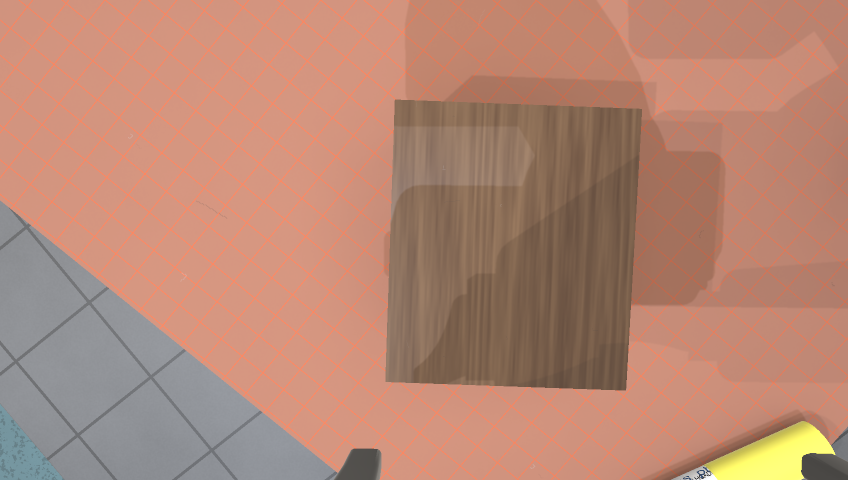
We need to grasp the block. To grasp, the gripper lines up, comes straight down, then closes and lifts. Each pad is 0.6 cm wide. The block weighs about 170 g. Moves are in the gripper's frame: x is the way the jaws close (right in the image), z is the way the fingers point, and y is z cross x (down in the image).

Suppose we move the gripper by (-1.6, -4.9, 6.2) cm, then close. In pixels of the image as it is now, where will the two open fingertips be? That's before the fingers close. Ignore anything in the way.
(345, 214) and (613, 216)

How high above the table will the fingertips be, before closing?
3.0 cm

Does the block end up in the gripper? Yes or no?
Yes
